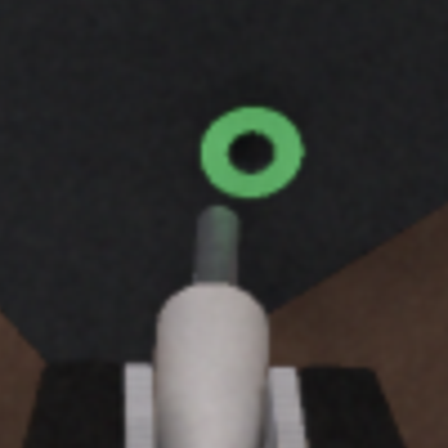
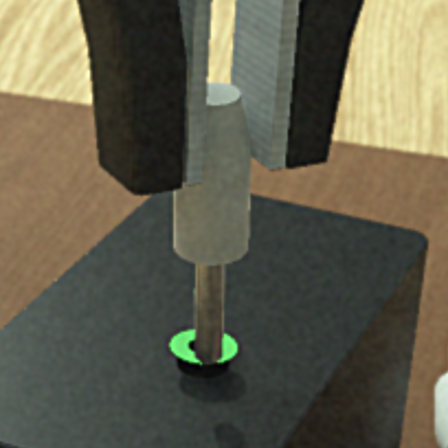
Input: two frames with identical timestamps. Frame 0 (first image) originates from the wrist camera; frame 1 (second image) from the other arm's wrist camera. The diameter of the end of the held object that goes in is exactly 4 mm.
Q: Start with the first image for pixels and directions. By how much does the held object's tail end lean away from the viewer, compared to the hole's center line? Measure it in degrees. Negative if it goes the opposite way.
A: 2

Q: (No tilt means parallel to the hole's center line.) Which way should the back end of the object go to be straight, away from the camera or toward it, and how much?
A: Toward the camera, 2 degrees.

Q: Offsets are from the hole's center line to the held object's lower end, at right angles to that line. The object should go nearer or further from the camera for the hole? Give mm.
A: Nearer, 5.8 mm.

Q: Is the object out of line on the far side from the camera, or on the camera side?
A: On the far side from the camera, 5.8 mm.

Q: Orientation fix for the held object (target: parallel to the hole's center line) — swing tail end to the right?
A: yes

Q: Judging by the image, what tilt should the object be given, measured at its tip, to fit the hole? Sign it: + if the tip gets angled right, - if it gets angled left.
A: -4°

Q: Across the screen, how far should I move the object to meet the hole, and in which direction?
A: 3.8 mm to the right

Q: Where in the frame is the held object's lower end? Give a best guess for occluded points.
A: (218, 221)

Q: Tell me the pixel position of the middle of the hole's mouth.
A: (251, 152)

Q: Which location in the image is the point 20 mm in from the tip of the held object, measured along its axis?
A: (212, 342)

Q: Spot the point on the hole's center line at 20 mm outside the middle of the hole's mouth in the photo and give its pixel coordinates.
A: (264, 259)

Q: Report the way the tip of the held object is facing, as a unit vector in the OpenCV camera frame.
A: [0.07, -0.52, 0.85]

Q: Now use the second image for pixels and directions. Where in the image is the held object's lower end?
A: (208, 358)

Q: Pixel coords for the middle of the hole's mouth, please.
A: (203, 346)

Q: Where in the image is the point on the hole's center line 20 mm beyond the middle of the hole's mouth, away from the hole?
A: (211, 218)

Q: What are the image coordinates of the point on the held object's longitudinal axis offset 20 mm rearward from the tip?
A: (211, 232)

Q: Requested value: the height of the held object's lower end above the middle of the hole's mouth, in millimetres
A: 2.1

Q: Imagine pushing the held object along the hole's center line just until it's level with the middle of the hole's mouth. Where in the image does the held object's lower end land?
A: (207, 371)

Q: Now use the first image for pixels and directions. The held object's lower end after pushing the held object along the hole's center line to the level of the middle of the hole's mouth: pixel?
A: (217, 210)

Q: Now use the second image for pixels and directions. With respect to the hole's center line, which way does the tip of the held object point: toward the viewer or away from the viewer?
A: away

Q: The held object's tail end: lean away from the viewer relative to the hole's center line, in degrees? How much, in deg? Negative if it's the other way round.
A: -5
